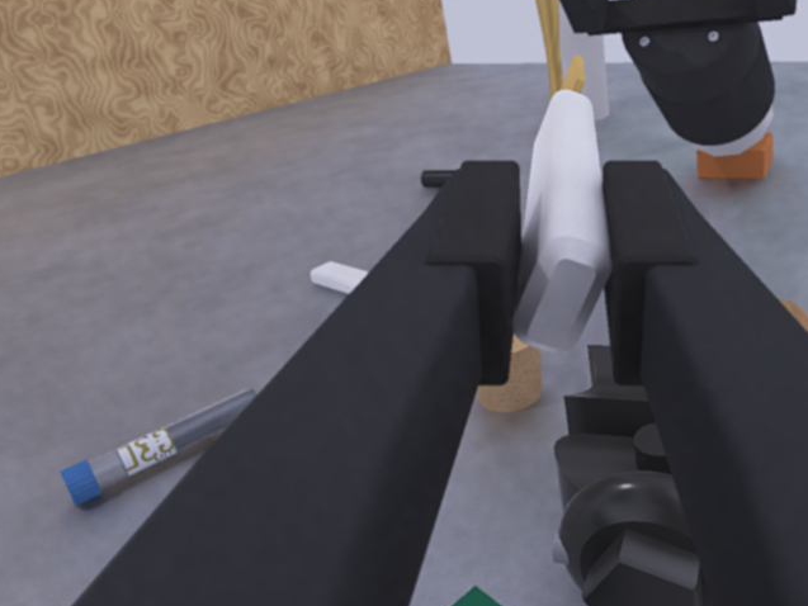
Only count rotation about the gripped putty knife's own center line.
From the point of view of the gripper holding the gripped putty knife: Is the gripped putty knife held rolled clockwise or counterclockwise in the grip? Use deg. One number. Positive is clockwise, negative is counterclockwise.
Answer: +21
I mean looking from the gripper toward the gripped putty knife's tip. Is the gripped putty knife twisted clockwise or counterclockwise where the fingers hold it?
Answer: clockwise
